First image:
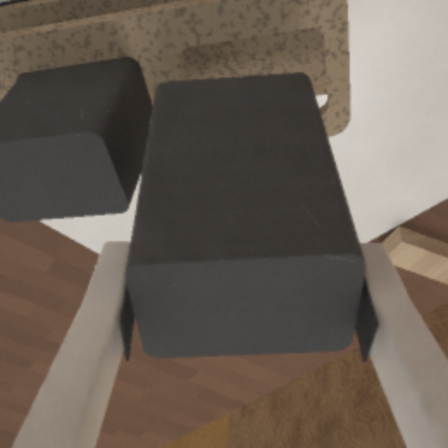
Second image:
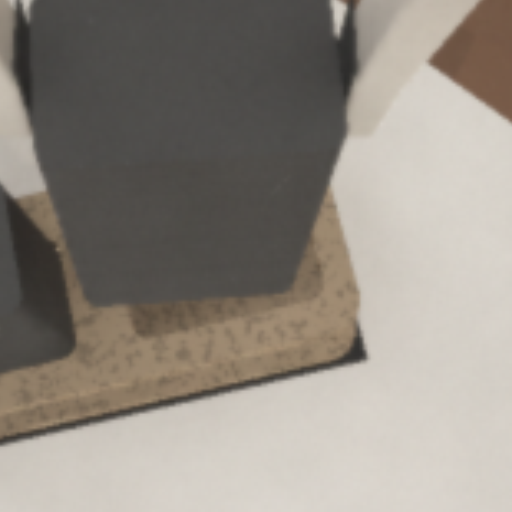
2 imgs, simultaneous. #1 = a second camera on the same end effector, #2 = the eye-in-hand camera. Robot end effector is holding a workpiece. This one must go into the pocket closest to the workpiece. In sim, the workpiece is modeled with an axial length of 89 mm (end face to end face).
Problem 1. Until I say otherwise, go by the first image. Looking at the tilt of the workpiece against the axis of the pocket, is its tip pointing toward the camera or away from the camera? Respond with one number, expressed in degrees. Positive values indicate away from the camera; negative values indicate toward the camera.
2
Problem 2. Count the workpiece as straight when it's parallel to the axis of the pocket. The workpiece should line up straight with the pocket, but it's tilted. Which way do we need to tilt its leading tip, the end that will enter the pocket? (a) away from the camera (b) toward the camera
b
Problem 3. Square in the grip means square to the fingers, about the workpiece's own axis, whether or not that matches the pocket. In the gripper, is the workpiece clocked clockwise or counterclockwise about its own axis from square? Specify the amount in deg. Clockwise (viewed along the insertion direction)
counterclockwise, 4°
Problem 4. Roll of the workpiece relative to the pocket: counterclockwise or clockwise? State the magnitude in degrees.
clockwise, 8°
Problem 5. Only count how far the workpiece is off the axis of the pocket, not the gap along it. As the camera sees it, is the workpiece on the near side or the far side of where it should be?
the far side
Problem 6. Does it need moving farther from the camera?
No.
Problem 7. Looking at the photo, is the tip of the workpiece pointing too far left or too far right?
It's pointing too far left.
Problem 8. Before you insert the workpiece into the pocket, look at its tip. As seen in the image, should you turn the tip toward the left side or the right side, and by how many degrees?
The right side, 7 degrees
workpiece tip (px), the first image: (234, 123)
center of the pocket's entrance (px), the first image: (254, 83)
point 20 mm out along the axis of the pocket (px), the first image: (251, 109)
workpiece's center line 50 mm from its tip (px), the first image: (239, 210)
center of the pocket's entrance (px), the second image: (216, 258)
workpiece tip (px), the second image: (185, 235)
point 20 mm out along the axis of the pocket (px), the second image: (209, 237)
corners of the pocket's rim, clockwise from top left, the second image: (110, 222), (296, 176), (327, 296), (134, 342)
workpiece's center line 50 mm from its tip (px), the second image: (185, 157)
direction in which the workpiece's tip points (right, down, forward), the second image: [0.00, 0.28, 0.96]
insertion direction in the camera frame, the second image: [0.12, 0.25, 0.96]
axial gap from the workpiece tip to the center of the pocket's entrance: 27.6 mm
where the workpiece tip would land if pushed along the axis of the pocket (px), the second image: (197, 264)
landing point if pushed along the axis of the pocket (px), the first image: (240, 86)
